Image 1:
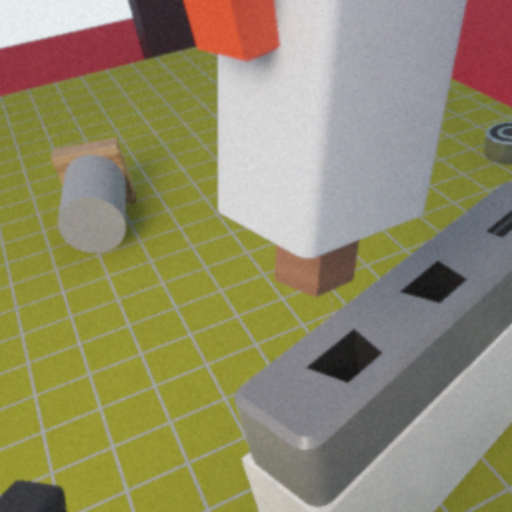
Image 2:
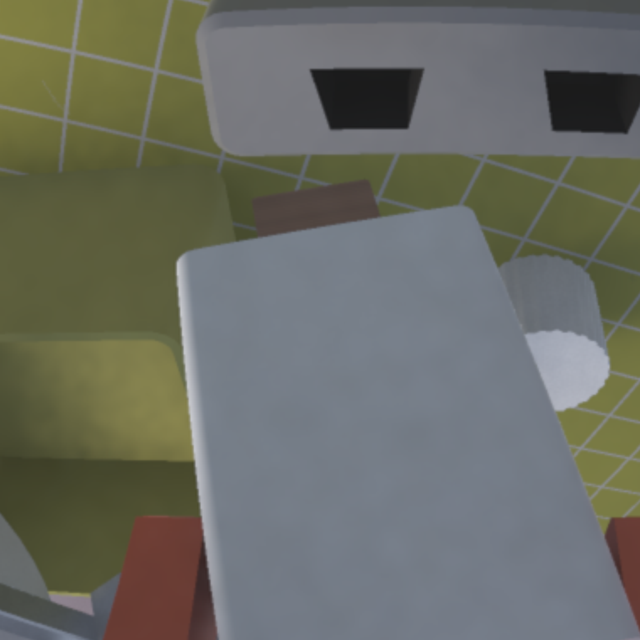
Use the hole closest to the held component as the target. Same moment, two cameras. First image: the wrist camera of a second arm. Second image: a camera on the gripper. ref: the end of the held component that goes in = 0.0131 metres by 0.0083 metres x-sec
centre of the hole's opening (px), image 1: (347, 357)
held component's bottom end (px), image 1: (318, 279)
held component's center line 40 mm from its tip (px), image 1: (344, 29)
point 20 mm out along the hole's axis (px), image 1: (338, 280)
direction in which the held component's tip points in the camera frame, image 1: [-0.11, 0.81, 0.57]
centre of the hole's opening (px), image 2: (367, 99)
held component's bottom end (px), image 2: (312, 214)
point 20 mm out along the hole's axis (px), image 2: (361, 190)
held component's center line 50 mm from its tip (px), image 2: (416, 634)
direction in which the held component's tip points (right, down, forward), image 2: [-0.23, -0.78, 0.59]
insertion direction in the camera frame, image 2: [0.00, -0.76, 0.65]
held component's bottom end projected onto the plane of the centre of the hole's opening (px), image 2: (327, 102)
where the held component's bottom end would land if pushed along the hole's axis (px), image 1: (331, 373)
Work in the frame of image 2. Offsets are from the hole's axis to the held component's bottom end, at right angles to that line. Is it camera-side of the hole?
No.
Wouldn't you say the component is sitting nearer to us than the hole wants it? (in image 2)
No
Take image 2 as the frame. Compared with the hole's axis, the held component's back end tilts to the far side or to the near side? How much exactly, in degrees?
far side, 2°
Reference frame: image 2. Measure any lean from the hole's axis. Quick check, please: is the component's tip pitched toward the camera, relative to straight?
Yes
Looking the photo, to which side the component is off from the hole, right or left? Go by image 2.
Left
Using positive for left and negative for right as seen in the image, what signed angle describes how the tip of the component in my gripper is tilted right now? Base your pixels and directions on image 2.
14°
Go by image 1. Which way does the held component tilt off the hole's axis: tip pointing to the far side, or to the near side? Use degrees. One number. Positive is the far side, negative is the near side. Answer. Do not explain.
-7
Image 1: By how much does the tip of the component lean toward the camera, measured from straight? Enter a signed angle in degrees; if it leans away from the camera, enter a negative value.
7°
